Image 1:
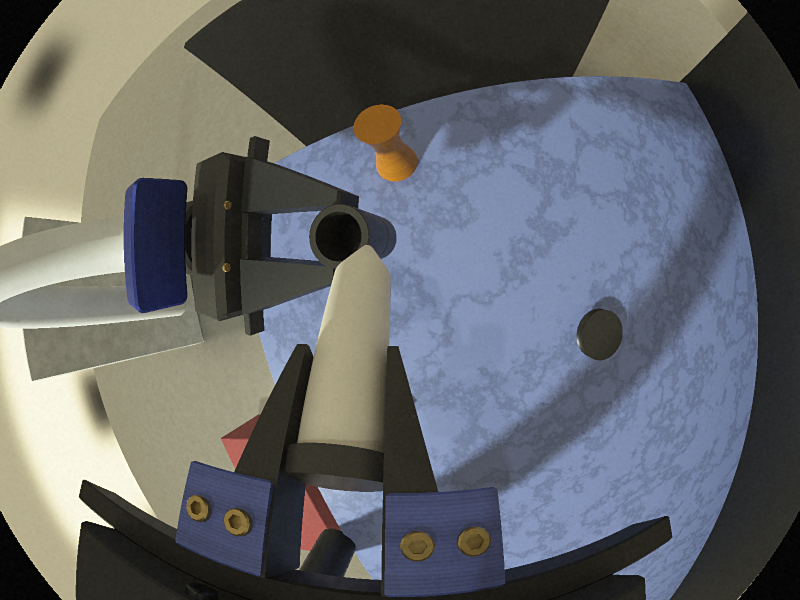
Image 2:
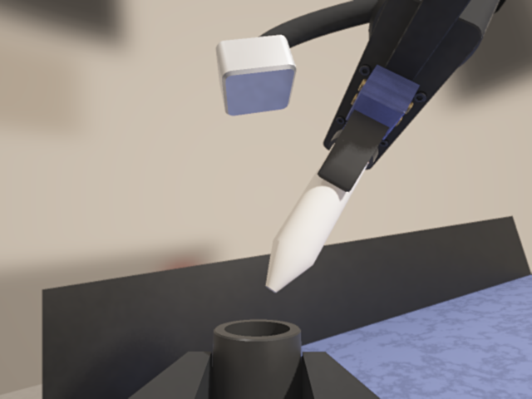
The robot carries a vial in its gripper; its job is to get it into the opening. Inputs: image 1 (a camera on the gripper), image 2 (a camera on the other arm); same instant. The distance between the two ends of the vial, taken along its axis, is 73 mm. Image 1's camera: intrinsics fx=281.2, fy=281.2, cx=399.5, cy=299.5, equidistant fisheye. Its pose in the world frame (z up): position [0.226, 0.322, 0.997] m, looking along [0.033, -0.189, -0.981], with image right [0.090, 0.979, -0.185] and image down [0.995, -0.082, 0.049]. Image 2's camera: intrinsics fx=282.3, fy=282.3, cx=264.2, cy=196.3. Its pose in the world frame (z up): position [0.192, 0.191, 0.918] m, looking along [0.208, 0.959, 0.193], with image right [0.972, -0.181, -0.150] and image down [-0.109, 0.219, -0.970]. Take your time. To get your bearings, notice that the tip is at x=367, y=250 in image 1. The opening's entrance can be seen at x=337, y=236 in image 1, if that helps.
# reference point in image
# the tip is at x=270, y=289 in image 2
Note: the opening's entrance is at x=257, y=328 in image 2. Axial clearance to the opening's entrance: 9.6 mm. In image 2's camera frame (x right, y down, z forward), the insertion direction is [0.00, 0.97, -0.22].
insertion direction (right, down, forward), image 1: [0.17, -0.20, 0.96]
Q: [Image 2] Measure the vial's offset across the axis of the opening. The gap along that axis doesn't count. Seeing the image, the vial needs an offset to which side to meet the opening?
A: The left
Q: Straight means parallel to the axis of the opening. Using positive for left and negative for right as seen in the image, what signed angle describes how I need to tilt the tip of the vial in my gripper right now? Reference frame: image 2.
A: -32°
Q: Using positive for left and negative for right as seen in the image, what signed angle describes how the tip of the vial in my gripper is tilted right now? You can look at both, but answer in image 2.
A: 32°
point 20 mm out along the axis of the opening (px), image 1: x=314, y=235
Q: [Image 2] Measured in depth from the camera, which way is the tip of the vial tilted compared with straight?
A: Toward the camera
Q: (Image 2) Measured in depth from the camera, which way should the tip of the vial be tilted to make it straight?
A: Away from the camera
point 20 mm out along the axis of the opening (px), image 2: x=257, y=259
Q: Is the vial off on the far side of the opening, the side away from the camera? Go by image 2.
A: Yes
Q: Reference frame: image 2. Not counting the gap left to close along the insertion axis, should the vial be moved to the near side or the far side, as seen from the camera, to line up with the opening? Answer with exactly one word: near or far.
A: near
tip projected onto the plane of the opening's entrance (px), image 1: x=374, y=249
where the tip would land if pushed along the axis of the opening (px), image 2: x=271, y=318
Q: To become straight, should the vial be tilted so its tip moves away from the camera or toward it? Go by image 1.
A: It should be tilted so its tip moves toward the camera.
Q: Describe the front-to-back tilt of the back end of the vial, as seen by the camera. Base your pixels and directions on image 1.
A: Leaning toward the camera
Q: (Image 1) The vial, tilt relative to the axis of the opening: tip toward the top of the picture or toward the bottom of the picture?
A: up
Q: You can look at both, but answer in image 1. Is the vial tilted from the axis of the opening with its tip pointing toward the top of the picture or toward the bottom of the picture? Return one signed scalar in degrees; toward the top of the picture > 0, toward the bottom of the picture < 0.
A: 33
